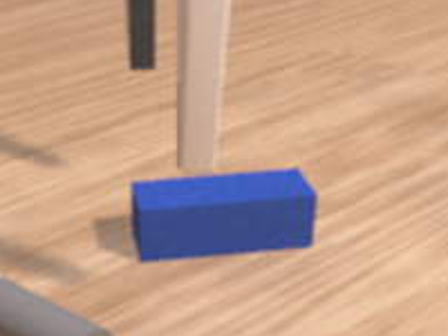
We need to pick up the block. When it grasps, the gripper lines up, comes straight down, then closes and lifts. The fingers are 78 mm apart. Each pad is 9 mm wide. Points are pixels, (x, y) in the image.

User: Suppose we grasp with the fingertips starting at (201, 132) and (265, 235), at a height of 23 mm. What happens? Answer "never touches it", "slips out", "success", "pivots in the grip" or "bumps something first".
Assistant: never touches it
